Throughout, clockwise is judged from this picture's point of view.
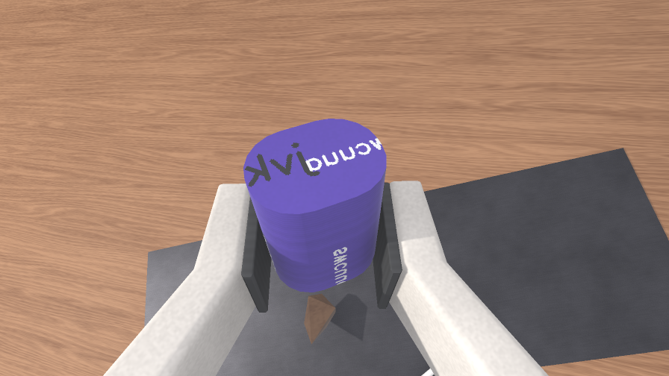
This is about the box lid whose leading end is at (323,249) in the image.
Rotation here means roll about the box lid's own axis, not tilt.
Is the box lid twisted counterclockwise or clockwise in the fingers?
counterclockwise
